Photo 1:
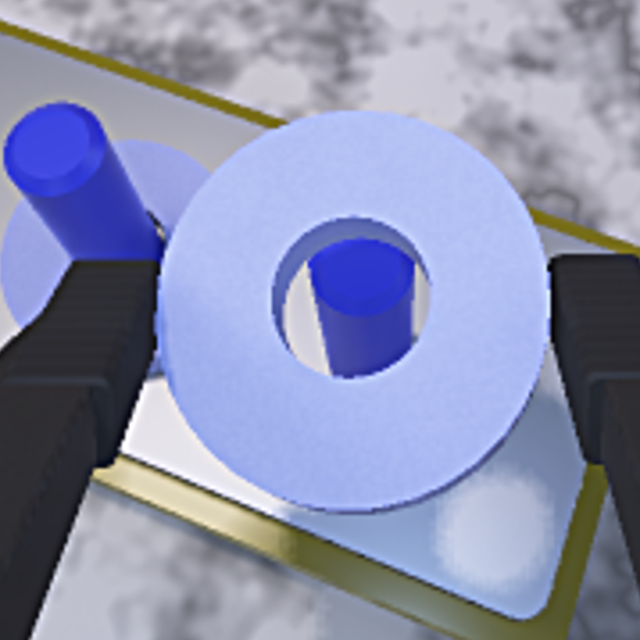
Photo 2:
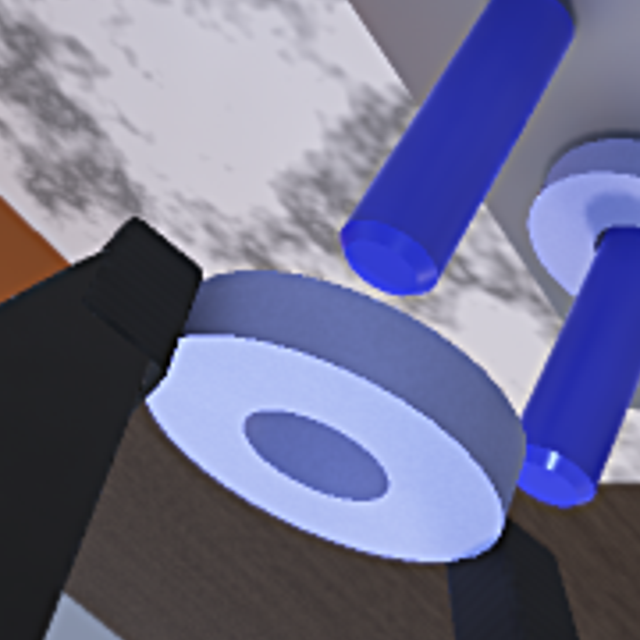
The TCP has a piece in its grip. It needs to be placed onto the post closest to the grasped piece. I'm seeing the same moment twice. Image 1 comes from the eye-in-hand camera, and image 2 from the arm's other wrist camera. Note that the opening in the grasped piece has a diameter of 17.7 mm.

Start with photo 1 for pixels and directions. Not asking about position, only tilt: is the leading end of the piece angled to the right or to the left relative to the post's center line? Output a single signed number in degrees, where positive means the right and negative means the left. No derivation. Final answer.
4
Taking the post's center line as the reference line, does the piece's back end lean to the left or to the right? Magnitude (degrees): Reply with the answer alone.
left, 4°
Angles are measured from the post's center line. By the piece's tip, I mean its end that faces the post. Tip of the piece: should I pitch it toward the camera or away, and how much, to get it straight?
Toward, 3°
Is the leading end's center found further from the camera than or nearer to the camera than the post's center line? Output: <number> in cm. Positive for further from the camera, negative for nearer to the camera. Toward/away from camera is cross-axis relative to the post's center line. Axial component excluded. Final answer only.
-1.46
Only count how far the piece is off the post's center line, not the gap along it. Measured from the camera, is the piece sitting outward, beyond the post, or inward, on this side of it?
Inward
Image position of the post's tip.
(361, 258)
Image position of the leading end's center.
(358, 312)
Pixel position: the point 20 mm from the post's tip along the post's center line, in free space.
(357, 209)
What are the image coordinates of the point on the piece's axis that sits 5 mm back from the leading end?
(354, 303)
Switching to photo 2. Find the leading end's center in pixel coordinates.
(345, 390)
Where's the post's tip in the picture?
(381, 268)
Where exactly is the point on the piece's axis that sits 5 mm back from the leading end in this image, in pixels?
(328, 427)
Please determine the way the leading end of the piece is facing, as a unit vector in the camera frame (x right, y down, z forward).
[0.38, -0.70, 0.61]
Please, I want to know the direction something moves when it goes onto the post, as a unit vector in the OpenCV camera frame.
[0.46, -0.68, 0.58]
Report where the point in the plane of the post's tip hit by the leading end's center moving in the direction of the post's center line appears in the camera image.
(435, 236)
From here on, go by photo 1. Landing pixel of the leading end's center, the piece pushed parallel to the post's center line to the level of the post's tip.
(363, 363)
